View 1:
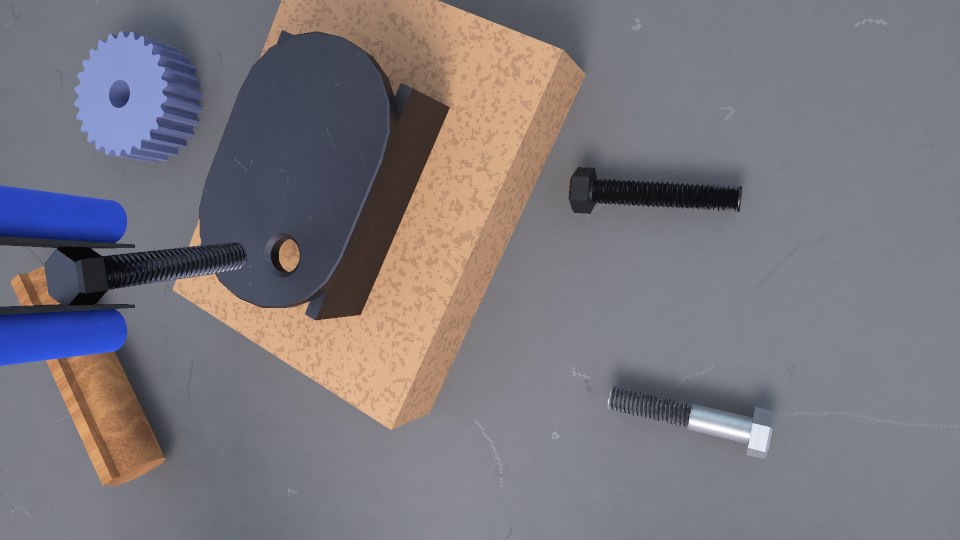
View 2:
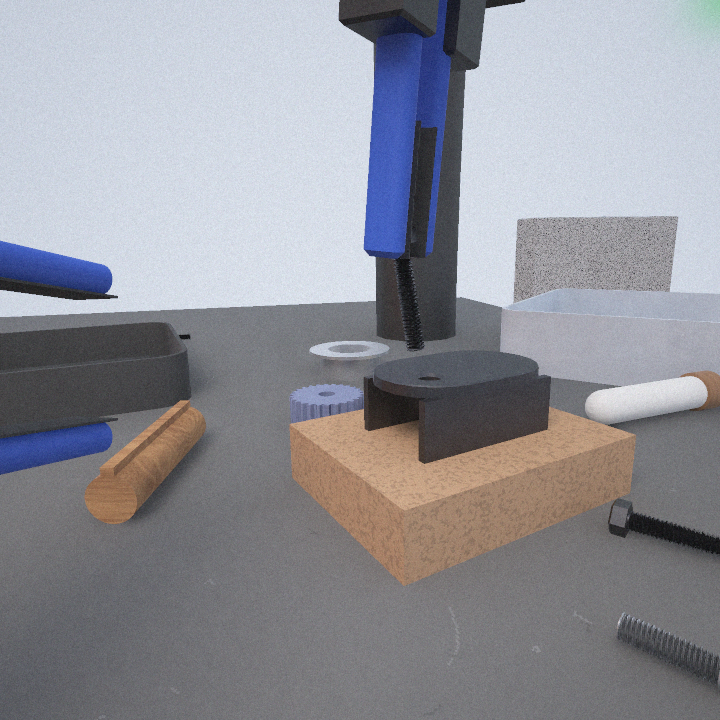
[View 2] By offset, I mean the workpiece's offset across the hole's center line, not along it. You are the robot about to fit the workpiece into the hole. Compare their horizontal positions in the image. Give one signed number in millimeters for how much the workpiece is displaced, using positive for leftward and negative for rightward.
+4 mm
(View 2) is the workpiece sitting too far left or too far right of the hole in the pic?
too far left
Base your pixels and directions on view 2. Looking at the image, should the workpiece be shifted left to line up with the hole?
No
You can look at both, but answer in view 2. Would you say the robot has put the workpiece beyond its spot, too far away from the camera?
Yes
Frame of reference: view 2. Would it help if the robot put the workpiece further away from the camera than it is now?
No
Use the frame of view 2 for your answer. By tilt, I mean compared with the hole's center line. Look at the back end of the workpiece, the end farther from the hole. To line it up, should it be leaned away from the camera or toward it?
Away
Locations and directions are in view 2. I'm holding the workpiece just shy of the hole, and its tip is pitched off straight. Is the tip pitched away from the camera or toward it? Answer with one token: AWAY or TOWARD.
AWAY
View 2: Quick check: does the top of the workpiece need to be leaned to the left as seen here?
No.
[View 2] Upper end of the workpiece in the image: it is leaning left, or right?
left
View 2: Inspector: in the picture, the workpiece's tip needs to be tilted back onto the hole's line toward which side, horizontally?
Left
